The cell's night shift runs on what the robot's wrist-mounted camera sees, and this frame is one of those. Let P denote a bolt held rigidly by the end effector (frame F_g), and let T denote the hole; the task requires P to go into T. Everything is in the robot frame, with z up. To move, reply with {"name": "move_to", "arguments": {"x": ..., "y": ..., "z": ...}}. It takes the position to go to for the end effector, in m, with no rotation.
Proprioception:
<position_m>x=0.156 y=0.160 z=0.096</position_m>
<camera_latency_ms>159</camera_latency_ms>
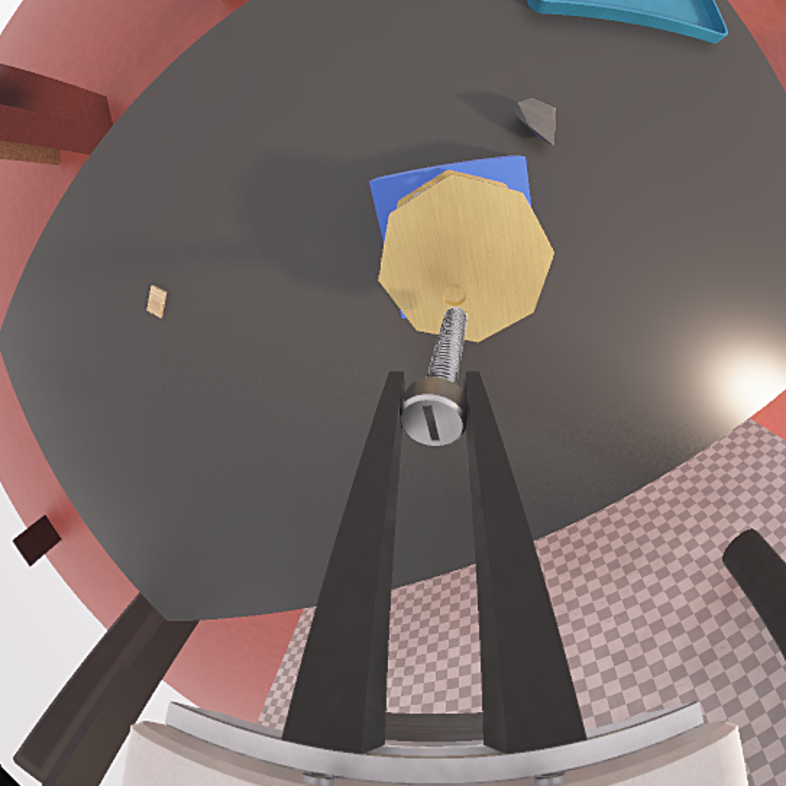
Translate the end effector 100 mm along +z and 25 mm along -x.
{"name": "move_to", "arguments": {"x": 0.131, "y": 0.160, "z": 0.196}}
